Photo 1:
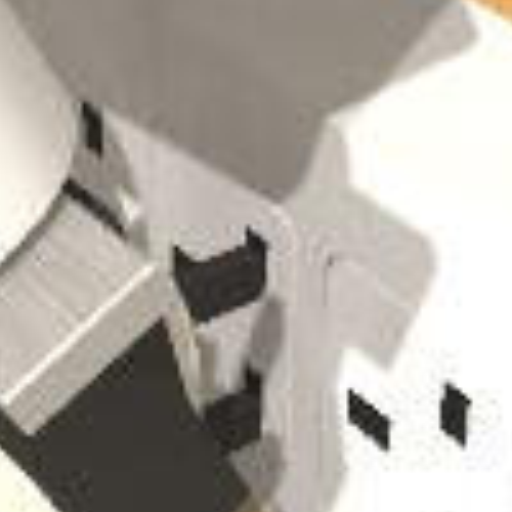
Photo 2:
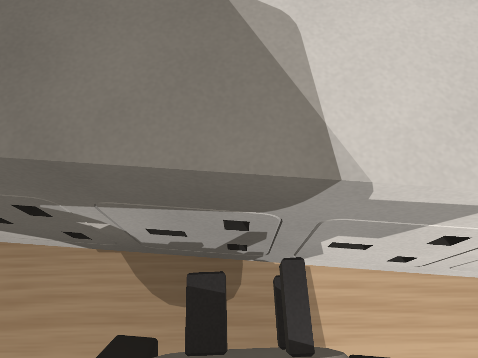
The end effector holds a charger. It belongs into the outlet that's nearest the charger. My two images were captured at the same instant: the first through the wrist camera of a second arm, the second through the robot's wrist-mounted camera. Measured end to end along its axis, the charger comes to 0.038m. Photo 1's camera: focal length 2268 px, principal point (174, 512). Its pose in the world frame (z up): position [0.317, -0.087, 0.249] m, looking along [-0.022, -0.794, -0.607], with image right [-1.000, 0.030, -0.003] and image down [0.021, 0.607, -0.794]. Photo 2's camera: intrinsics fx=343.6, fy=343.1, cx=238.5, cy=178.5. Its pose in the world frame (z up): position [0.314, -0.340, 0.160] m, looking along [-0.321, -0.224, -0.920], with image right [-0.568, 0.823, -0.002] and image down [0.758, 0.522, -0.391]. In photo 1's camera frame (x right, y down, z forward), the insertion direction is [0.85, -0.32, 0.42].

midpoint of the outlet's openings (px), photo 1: (217, 295)
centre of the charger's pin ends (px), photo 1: (209, 315)
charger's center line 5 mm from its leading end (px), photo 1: (180, 327)
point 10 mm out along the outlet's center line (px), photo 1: (157, 315)
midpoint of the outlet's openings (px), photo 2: (197, 235)
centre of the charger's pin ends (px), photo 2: (241, 271)
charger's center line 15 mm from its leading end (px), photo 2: (244, 349)
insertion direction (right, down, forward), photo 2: [0.07, -0.92, 0.39]
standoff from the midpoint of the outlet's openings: 8.6 mm
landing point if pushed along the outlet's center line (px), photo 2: (244, 232)
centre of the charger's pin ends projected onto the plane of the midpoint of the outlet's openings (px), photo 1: (262, 297)
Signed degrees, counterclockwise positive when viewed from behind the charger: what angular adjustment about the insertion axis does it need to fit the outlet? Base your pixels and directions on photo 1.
-2
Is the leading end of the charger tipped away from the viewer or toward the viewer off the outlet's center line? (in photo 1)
away
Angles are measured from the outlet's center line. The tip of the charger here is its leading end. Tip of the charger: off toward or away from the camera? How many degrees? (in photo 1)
Away, 5°
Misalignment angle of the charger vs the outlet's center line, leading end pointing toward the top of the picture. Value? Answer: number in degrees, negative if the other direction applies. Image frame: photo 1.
+3
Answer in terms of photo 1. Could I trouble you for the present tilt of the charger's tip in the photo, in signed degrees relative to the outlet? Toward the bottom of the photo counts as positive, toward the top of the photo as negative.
-3°
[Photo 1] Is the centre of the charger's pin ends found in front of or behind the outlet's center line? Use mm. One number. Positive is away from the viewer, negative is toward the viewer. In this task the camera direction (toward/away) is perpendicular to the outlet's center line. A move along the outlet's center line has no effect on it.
-12.3
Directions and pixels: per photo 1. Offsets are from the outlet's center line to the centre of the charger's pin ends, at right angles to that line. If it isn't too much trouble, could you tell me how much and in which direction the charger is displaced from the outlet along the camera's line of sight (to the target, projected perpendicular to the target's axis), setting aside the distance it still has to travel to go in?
12.3 mm toward the camera
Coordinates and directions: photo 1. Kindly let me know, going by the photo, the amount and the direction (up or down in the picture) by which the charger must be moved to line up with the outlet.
Up, 2.2 mm
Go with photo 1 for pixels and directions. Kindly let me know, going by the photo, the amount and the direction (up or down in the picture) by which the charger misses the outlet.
Down, 2.2 mm
